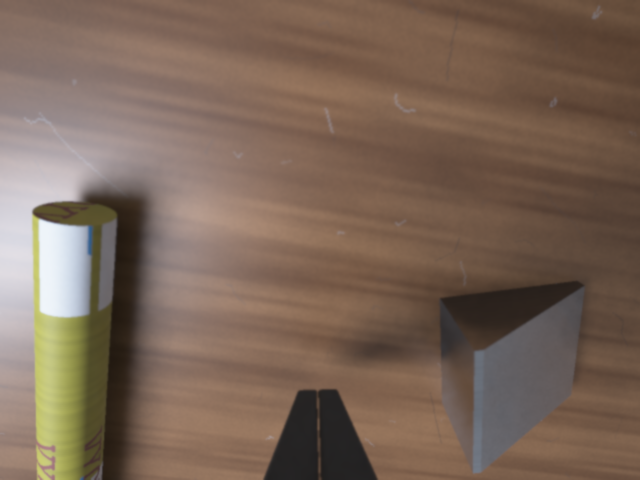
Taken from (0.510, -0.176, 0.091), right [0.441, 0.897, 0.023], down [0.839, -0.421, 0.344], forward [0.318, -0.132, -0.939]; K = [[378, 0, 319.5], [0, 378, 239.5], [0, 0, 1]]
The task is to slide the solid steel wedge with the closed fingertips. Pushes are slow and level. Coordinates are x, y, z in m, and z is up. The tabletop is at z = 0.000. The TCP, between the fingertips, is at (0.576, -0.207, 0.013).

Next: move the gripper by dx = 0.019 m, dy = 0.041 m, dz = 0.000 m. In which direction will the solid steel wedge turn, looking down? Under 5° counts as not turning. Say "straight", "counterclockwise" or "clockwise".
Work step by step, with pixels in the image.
The push goes from (317, 399) to (488, 393).
In the image, it goes mostly right.
The center of mass is at (502, 366). Projected to the push's height, it's at (510, 376).
The push's line passes below the center of mass.
Pushing right, below the center of mass, turns it counterclockwise.
Answer: counterclockwise
